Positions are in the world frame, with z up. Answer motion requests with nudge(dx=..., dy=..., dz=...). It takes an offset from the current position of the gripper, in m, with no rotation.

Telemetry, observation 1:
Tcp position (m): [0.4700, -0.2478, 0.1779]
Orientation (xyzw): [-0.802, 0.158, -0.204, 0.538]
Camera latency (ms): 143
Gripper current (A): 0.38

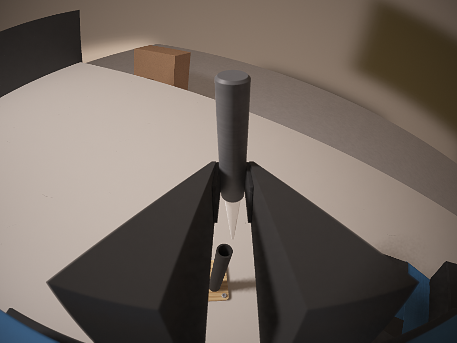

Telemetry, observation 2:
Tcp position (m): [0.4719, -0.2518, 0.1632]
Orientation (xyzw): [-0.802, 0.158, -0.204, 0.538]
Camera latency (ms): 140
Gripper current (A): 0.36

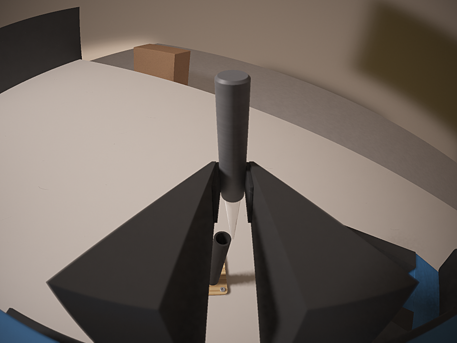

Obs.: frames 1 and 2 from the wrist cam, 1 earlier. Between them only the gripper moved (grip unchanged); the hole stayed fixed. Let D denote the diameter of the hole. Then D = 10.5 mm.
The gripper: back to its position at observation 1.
nudge(dx=-0.0019, dy=0.0040, dz=0.0147)
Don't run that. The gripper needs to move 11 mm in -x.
nudge(dx=-0.0110, dy=0.0000, dz=0.0000)
